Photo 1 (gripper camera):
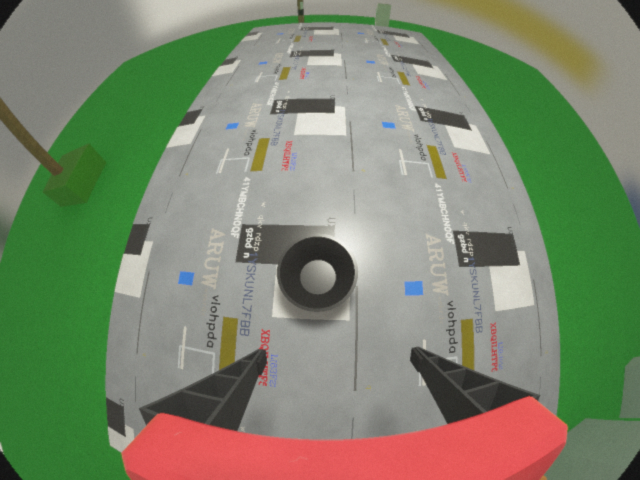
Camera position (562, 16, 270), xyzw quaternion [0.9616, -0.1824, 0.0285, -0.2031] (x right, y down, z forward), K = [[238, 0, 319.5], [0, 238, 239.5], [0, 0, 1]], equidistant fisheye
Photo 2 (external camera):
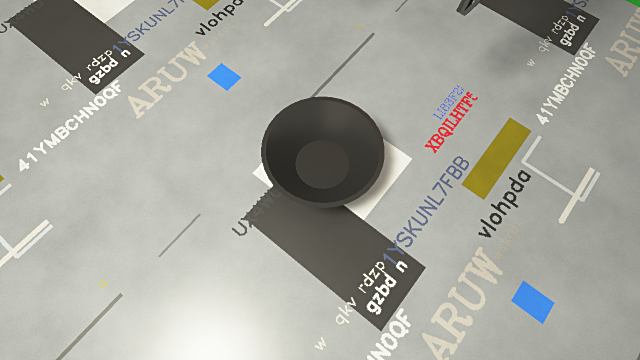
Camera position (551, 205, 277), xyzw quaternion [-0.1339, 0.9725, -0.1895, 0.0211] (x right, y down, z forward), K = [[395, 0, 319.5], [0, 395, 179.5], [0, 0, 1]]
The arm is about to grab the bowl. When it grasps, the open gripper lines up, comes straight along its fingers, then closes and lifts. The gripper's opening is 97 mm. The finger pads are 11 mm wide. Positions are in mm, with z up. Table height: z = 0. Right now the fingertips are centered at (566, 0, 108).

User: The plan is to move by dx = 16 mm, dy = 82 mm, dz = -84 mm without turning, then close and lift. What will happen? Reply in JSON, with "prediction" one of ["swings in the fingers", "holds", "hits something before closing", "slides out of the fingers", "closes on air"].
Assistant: {"prediction": "holds"}
